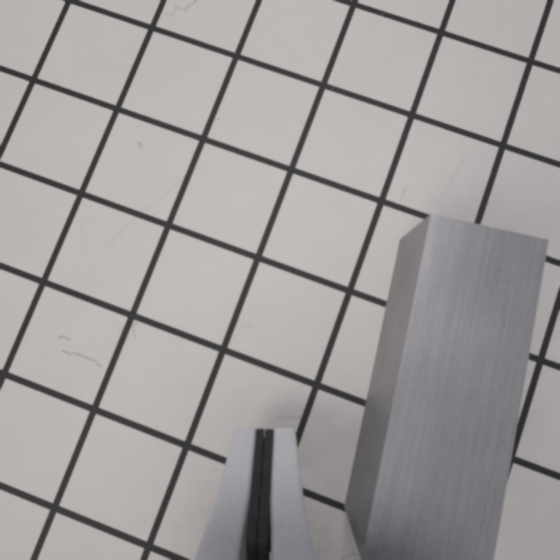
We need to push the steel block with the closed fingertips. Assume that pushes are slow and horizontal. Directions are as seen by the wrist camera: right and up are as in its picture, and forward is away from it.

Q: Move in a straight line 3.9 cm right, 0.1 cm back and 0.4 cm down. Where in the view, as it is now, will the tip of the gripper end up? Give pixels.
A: [401, 469]

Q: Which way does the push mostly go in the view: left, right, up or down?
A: right

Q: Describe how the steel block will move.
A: It slides, and turns counterclockwise by about 25° (seen from above).
